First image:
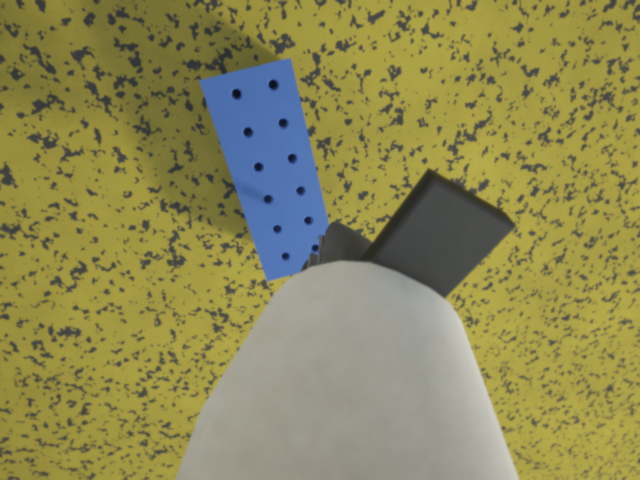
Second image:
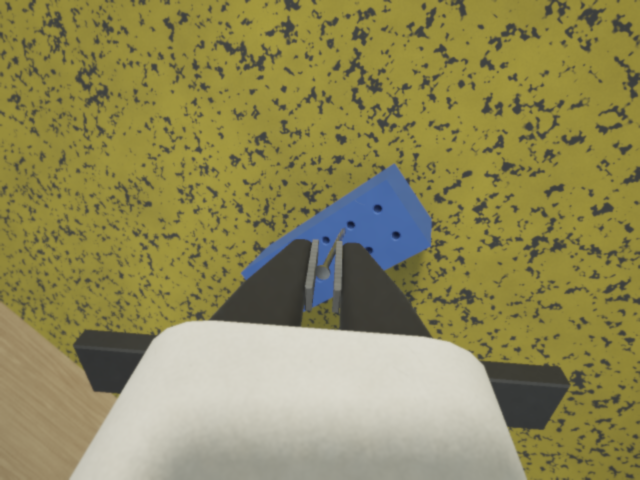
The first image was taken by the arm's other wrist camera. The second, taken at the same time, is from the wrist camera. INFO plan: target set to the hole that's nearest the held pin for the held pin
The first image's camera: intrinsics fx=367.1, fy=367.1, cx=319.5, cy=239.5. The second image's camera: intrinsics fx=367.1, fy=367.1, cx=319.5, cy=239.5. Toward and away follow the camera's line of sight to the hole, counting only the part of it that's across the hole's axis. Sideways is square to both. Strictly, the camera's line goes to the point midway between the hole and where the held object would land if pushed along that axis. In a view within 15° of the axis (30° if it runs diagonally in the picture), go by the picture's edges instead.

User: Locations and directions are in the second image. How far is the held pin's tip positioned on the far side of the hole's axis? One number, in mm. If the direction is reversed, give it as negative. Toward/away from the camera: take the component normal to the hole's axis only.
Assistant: -3.5
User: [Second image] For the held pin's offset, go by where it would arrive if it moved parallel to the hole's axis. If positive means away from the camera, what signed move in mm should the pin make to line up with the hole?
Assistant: +3.5 mm
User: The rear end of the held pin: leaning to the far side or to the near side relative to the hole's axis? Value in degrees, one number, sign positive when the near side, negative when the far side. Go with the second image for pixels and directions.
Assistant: -5
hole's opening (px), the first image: x=308, y=220
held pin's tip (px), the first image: x=319, y=234
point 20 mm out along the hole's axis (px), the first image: x=314, y=237
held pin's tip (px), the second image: x=345, y=227
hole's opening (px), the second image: x=350, y=225
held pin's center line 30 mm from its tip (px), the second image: x=327, y=262
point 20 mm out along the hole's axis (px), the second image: x=341, y=241
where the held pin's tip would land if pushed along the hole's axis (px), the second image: x=351, y=217
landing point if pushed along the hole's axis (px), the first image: x=315, y=223
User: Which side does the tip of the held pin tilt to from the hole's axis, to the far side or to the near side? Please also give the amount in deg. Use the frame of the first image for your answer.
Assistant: Can't tell exactly from this view: somewhere between 25° to the near side and 14° to the far side. A closer look or another angle would help.
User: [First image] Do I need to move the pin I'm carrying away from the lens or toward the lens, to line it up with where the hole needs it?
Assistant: I need to move it toward the lens.
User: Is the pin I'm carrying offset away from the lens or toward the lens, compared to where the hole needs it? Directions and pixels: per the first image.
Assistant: It's offset away from the lens.
